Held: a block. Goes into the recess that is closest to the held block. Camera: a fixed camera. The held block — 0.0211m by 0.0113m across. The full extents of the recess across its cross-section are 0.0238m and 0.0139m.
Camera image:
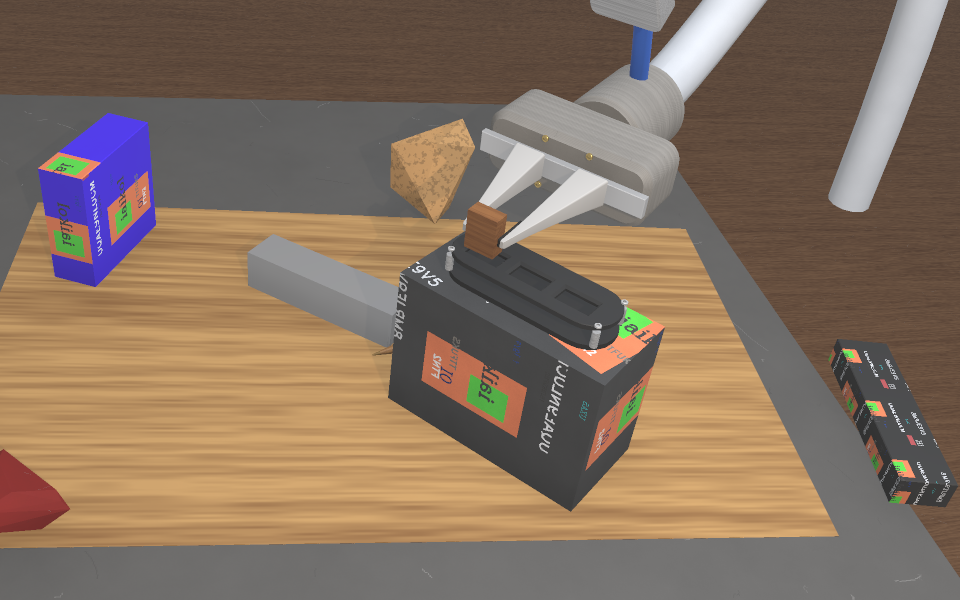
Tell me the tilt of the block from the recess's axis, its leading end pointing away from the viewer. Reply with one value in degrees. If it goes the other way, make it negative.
2
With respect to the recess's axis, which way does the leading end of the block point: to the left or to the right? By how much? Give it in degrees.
right, 1°
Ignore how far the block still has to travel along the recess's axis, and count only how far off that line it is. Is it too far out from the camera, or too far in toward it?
Too far in toward the camera, 3.7 mm.
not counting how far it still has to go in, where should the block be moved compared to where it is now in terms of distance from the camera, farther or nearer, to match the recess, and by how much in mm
farther, 3.7 mm
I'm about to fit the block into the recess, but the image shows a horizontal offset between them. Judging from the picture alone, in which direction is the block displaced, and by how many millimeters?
Left, 2.6 mm.
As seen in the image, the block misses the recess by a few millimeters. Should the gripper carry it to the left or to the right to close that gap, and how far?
To the right, 2.6 mm
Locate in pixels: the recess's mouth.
x=486, y=252
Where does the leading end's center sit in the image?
x=482, y=248
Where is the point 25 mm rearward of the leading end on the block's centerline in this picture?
x=487, y=215
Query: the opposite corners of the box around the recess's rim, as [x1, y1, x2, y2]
[464, 240, 508, 265]
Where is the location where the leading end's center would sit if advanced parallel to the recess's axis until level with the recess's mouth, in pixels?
x=481, y=255
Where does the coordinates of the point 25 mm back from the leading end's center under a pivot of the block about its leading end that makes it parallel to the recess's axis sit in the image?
x=488, y=214
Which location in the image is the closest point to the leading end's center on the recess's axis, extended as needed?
x=487, y=246
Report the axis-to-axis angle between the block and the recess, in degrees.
3°
